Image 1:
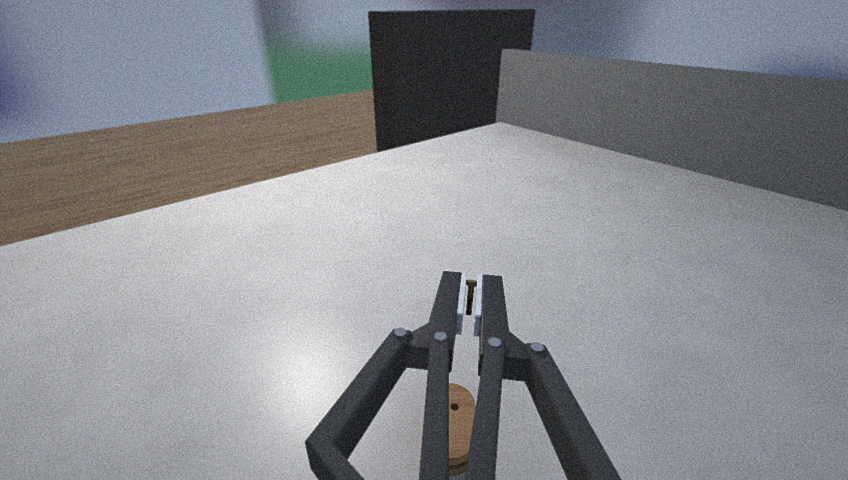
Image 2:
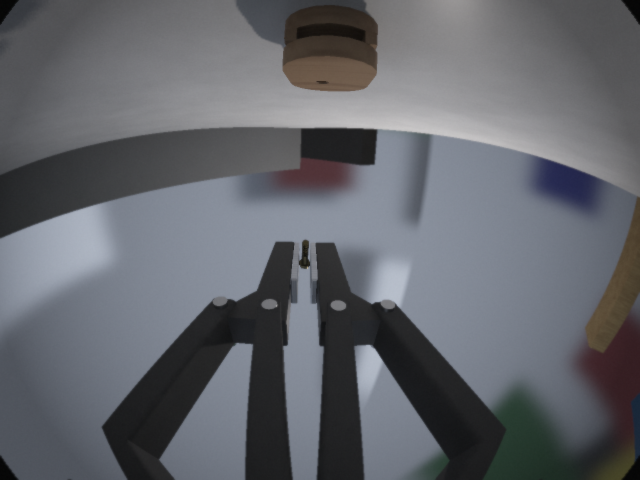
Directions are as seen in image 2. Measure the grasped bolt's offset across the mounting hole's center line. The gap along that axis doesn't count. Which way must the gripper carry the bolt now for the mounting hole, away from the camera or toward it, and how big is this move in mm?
Toward the camera, 3 mm.
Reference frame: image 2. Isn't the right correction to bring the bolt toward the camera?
Yes
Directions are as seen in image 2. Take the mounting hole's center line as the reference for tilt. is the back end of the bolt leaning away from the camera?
yes
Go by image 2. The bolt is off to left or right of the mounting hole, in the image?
Left
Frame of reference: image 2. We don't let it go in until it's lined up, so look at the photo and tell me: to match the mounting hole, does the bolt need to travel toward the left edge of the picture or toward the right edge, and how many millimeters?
Toward the right edge, 4 mm
